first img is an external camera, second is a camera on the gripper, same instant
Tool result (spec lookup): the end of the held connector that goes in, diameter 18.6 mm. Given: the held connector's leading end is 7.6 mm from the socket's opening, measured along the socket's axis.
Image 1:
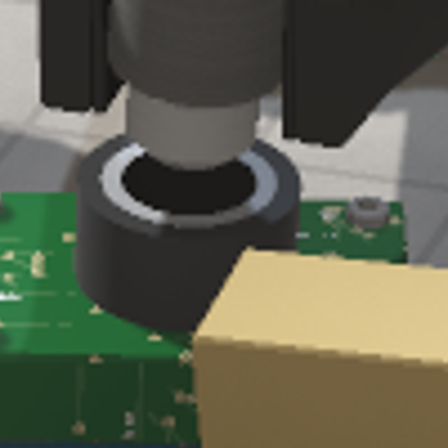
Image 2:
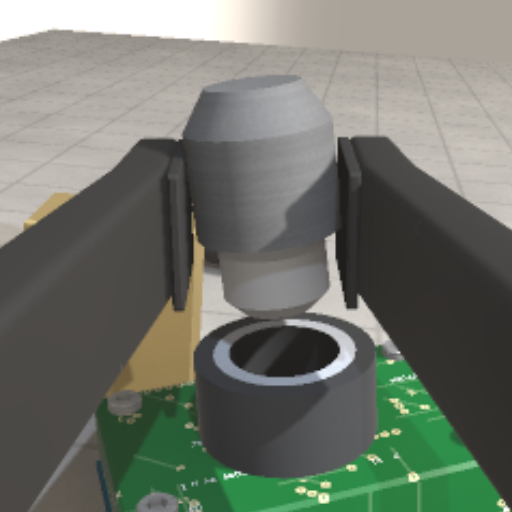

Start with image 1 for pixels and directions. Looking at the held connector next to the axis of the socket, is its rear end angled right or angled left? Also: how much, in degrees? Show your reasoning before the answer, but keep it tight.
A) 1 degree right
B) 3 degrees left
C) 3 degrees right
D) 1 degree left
Tip at (189, 143)
20 mm back along its center line: (201, 19)
If it were straight, that would be at (194, 14)
The difference has a component of 7.3 px right
At about 7.3 px/mm, that's 7.3 / 7.3 = 1.0 mm
Its rear end leans asin(1.0 / 20) = 3° that way, so its tip points left
So: C

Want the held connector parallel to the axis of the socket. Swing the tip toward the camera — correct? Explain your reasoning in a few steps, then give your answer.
If it were straight, the held connector would be seen about 60° from end-on
It's seen about 57° from end-on
Its rear end leans 60 - 57 = 3° toward the camera, so its tip points away from the camera
So: yes

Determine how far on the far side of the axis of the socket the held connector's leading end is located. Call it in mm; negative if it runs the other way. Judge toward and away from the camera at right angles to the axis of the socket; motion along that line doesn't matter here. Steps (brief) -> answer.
Image 1: tip at (189, 143), socket at (189, 180)
Image 2: tip at (278, 304), socket at (284, 350)
Let g be the gap along the axis, d the offset away from image 1's camera, and s the offset to the right in image 1
s ≈ -0.2 mm
In image 1 it looks 5.1 mm out along the axis: 0.87 g + 0.5 d = 5.1
In image 2 it looks 8.0 mm out along the axis: 0.89 g - 0.44 d - 0.12 s = 8.0
Solving: g = 7.5 mm, d = -2.9 mm
So: -2.9

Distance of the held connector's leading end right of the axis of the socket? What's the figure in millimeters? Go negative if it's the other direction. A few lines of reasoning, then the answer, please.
Tip at (189, 143), socket at (189, 180)
Gap along the axis ≈ 7.6 mm
Pushed straight in, it lands at (187, 191)
Its miss has a component of 1.3 px left
Scale that way ≈ 7.09 px/mm
Offset = 1.3 / 7.09 = 0.2 mm
So: -0.2

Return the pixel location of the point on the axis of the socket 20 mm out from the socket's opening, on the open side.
(193, 53)

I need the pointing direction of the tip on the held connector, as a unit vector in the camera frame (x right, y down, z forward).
[-0.08, 0.72, 0.69]

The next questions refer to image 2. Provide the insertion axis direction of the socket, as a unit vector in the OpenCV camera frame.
[0.05, 0.95, 0.30]

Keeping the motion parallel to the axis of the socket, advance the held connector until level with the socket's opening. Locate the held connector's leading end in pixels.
(280, 343)
